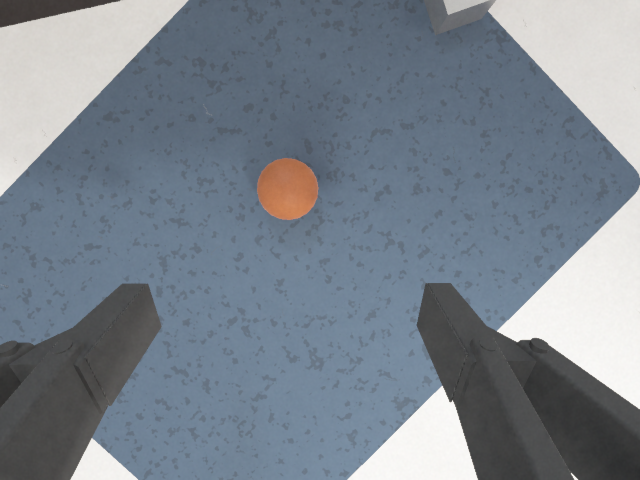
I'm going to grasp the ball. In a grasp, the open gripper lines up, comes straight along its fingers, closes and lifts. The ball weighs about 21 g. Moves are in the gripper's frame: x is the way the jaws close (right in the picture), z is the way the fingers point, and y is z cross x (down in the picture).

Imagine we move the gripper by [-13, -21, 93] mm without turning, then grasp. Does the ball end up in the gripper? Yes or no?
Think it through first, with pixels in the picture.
Open fingertips: [196, 186] and [361, 187]
Their height above the table: 26 mm
Way in: clear.
The fingers overlap it by 15 mm from their tips.
Width at the pads: 38 mm
Once gripped, the pads press on it about 10° from head-on.
Weight: about 21 g
Center of mass: [287, 189]
The pads can hold that.
Answer: Yes

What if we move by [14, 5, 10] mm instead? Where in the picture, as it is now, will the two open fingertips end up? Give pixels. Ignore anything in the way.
[201, 298] and [442, 298]

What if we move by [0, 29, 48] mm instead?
[206, 290] and [386, 290]
